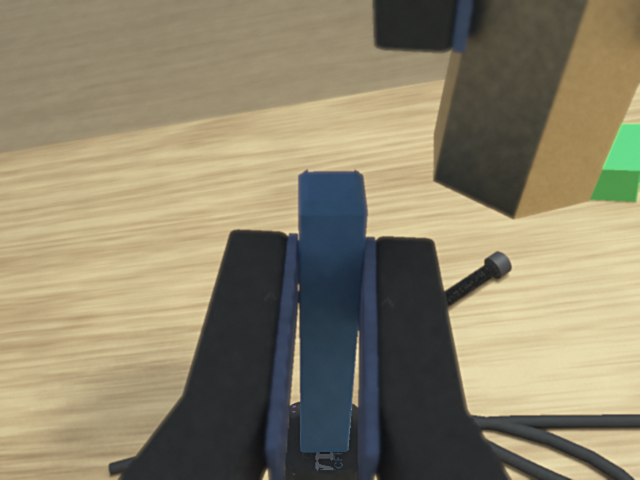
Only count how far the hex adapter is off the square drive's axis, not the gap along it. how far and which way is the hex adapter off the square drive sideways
23.4 mm right
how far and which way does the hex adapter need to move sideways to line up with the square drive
23.4 mm left
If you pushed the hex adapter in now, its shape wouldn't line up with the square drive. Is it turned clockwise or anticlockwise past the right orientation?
It's turned clockwise past it.
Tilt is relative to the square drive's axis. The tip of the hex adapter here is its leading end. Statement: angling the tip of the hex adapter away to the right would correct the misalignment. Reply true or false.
true
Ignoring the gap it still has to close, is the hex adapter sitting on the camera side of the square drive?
No
